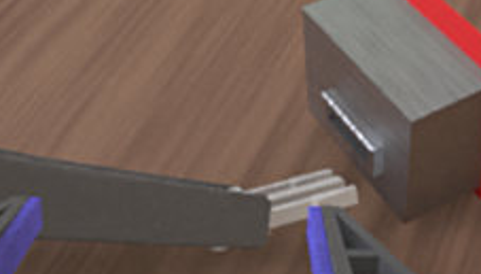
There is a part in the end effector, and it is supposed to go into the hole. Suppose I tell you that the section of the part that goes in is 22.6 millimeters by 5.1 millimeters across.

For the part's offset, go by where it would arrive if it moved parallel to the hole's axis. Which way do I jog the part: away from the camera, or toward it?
away

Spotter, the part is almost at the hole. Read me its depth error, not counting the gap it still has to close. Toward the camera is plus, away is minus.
+11 mm

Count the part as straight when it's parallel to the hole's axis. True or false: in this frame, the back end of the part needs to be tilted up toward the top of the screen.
False

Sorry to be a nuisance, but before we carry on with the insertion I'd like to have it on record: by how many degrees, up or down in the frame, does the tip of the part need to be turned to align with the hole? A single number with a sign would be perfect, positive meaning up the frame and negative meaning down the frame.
+9.3°

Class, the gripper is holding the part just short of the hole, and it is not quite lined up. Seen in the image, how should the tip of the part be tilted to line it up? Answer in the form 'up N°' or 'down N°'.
up 9.3°

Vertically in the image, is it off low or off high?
Low

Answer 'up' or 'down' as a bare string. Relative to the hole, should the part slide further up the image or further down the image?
up

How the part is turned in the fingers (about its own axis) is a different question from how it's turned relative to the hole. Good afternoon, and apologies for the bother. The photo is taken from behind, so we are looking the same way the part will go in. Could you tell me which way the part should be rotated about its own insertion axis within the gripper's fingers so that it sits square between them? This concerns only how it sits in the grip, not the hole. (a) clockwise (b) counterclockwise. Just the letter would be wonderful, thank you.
b

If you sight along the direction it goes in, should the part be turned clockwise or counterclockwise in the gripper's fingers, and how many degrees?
Counterclockwise, 13.2 degrees

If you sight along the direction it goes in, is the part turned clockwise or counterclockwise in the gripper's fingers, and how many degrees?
Clockwise, 13.2 degrees

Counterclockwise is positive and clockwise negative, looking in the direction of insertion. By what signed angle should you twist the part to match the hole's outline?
-28.8°
